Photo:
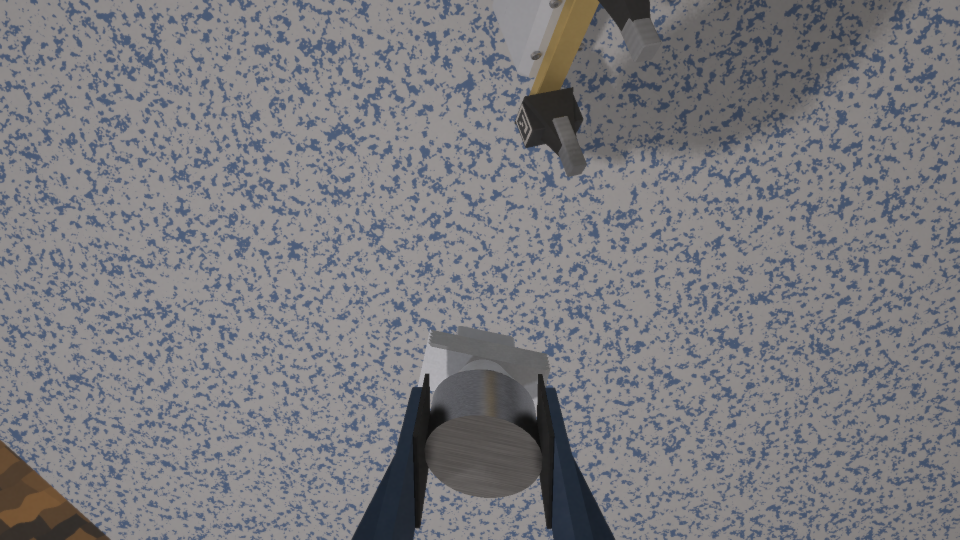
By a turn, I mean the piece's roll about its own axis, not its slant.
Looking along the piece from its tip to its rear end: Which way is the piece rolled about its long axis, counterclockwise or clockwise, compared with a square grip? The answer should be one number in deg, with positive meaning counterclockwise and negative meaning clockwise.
12
